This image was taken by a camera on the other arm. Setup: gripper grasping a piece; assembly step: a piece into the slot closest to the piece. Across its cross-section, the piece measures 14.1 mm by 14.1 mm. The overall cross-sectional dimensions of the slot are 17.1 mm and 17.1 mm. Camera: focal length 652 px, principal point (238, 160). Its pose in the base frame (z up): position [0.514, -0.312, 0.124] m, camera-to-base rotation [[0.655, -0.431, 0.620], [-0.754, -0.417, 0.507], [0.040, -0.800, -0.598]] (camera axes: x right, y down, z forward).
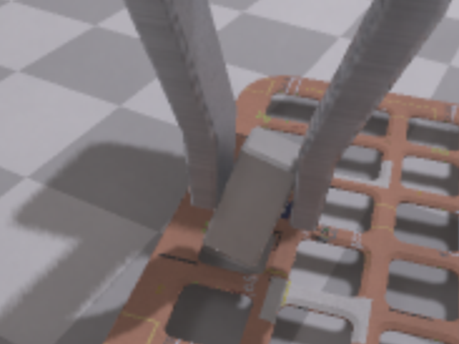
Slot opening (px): (237, 243)
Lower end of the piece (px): (233, 242)
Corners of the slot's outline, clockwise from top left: (215, 215), (278, 228), (262, 275), (194, 259)
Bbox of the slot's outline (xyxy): [194, 215, 278, 275]
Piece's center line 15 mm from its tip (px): (255, 194)
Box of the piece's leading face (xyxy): [204, 220, 261, 267]
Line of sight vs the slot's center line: 46 degrees
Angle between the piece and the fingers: 19 degrees
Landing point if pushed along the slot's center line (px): (233, 252)
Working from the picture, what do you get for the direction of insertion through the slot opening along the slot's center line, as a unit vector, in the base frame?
[0.00, 0.00, -1.00]
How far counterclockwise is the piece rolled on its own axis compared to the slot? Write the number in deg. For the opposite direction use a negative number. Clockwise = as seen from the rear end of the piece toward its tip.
0
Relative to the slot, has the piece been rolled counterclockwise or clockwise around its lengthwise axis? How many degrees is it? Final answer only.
0 degrees
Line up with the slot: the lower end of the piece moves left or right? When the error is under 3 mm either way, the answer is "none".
none
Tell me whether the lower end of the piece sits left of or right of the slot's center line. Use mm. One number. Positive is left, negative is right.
1.0
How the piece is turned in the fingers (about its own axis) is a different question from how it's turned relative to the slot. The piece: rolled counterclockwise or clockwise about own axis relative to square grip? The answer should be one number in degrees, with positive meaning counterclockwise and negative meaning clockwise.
2
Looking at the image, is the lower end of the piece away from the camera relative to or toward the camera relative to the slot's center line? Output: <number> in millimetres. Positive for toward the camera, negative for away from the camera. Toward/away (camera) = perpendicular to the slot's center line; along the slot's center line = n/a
3.2
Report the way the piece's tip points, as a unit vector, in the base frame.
[-0.29, 0.16, -0.94]
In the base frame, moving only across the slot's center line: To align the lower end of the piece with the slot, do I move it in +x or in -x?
+x
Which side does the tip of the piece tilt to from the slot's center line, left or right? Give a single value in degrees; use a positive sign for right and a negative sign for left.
-18
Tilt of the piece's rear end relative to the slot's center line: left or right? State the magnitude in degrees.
18 degrees right
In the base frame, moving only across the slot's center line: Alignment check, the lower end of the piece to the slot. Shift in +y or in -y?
+y
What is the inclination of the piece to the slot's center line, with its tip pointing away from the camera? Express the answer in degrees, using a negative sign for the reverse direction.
-8
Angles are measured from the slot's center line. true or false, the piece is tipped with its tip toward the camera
true
